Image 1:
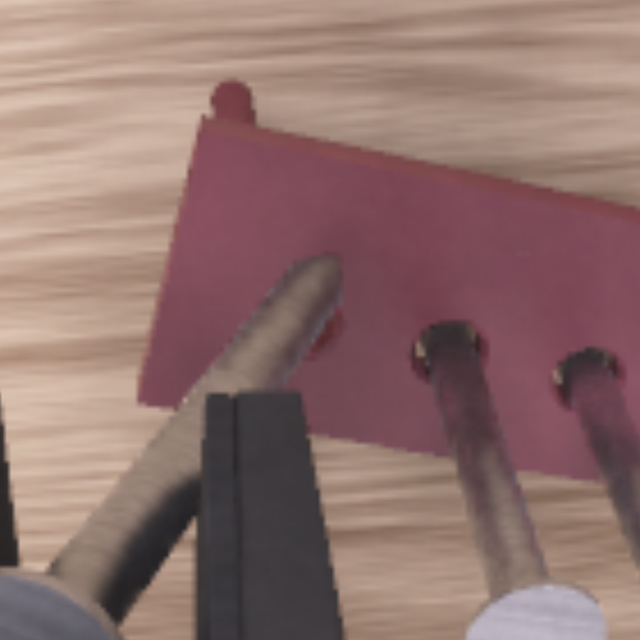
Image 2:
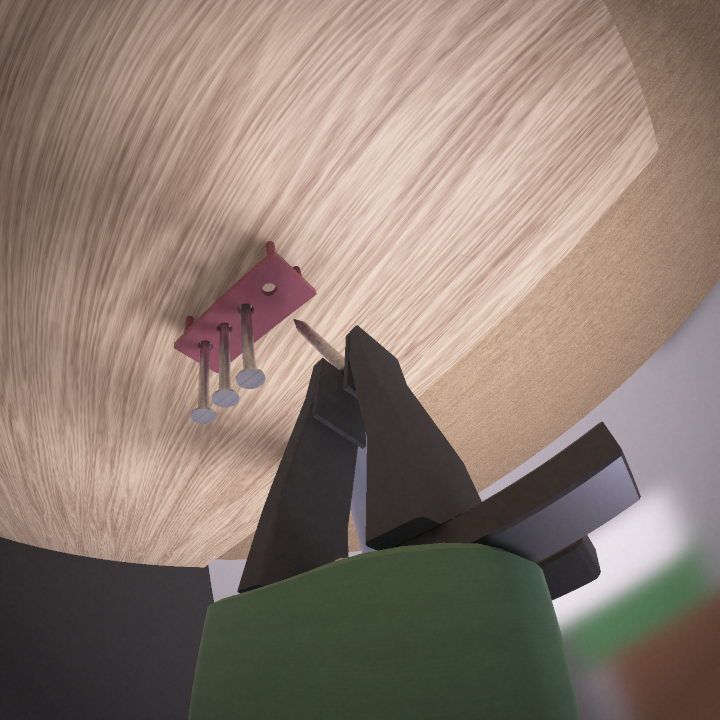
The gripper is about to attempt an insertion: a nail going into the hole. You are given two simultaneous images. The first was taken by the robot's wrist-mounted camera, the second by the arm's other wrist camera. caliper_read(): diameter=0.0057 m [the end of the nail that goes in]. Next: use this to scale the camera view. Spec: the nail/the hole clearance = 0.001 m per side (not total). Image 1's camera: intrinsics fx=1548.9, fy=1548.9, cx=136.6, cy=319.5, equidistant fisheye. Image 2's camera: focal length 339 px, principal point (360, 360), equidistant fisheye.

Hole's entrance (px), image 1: (303, 326)
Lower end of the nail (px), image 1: (335, 257)
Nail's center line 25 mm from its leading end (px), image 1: (264, 353)
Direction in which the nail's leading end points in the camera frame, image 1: [0.35, -0.36, 0.87]
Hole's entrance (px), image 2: (269, 290)
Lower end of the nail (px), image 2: (294, 319)
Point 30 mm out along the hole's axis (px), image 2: (274, 328)
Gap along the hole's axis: 13 mm
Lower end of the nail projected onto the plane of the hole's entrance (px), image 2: (290, 304)
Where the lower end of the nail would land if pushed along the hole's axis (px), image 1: (323, 200)
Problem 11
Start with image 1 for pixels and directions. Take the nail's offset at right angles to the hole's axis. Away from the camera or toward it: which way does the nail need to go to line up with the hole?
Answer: away
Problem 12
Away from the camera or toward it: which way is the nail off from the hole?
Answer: toward
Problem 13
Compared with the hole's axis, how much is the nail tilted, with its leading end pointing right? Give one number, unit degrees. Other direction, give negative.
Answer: 17.6
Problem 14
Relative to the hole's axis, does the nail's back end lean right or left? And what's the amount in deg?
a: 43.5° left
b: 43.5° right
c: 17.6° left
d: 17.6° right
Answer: c
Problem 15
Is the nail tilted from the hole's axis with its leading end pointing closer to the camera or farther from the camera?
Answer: Farther
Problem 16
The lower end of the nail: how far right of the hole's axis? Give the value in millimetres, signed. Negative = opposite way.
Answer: 5
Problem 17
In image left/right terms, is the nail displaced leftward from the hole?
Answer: No
